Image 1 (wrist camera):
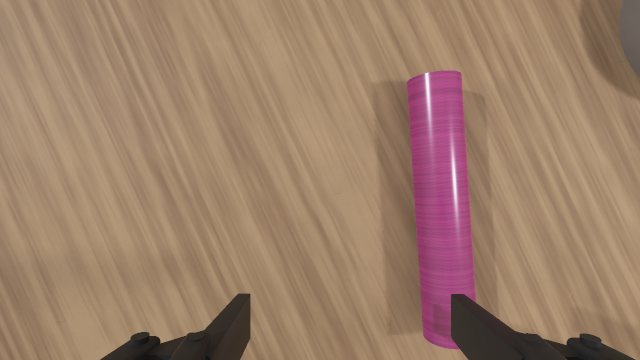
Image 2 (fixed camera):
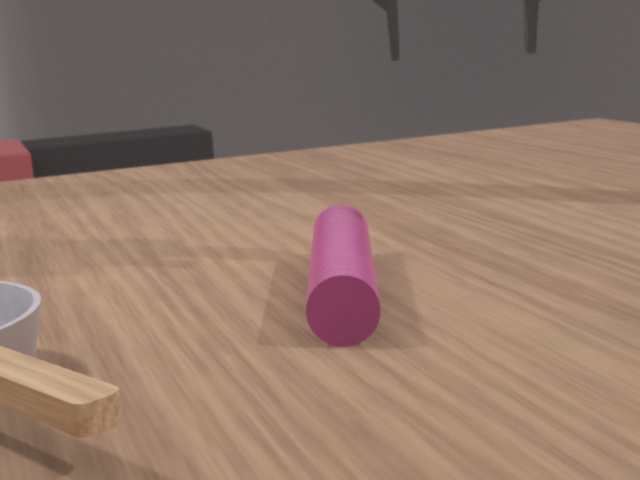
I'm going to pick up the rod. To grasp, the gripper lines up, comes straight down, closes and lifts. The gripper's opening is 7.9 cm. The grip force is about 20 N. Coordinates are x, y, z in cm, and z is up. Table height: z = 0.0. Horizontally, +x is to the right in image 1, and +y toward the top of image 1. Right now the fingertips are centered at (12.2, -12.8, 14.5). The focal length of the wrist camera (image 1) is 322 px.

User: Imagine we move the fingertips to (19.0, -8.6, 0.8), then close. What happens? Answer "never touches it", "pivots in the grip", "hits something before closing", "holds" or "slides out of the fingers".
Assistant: holds
